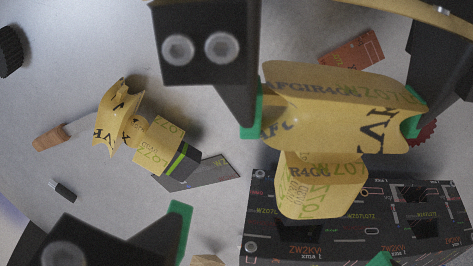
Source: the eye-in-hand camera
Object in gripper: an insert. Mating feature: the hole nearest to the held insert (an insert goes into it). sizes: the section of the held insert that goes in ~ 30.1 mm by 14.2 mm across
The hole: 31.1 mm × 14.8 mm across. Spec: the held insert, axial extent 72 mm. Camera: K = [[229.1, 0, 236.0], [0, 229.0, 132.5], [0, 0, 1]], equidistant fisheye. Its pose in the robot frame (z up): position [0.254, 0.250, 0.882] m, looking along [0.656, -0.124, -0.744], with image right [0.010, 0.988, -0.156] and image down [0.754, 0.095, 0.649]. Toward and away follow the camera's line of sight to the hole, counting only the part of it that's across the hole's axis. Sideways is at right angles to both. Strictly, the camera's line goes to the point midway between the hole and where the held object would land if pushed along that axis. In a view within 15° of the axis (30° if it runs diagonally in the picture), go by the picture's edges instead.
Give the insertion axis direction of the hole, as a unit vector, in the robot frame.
[1.00, 0.00, 0.00]
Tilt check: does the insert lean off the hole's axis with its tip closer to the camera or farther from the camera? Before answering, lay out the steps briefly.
If it were straight, the insert would be seen about 32° from end-on
It's seen about 37° from end-on
Its back end leans 37 - 32 = 5° farther from the camera, so its tip points closer to the camera
So: closer
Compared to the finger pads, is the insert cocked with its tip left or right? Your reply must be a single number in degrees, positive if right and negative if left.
-3
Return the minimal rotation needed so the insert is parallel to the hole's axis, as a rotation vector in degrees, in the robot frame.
[0, 5, 3]
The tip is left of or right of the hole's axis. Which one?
left
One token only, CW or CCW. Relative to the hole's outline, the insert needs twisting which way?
CW
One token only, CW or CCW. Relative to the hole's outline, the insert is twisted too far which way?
CCW
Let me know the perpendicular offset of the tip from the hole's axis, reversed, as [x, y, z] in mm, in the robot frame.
[0.0, 3.2, 0.5]
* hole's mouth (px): [300, 229]
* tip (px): [301, 214]
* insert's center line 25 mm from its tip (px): [315, 183]
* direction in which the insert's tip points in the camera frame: [-0.05, 0.80, 0.60]
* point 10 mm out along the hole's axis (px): [304, 222]
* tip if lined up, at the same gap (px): [307, 215]
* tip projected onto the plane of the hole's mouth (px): [295, 228]
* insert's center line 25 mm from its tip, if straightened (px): [313, 186]
